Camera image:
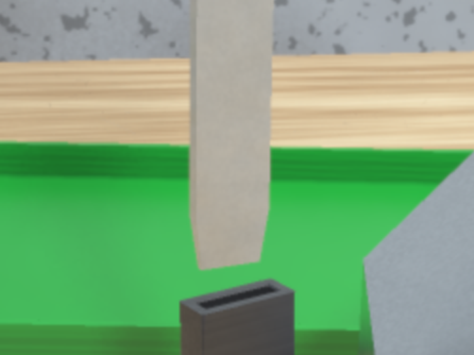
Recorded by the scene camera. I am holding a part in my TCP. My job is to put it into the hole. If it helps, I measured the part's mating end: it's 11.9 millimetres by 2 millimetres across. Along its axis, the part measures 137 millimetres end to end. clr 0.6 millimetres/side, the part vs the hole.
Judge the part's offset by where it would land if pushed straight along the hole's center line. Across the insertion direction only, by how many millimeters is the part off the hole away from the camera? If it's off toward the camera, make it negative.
-4.0 mm
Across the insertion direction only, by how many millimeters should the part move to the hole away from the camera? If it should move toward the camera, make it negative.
+4.0 mm
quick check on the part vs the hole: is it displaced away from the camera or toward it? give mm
toward the camera, 4.0 mm
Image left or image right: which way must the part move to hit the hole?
Image right
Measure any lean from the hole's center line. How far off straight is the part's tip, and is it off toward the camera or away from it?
3°, toward the camera
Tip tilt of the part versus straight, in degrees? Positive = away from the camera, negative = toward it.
-3°
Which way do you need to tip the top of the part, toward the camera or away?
toward
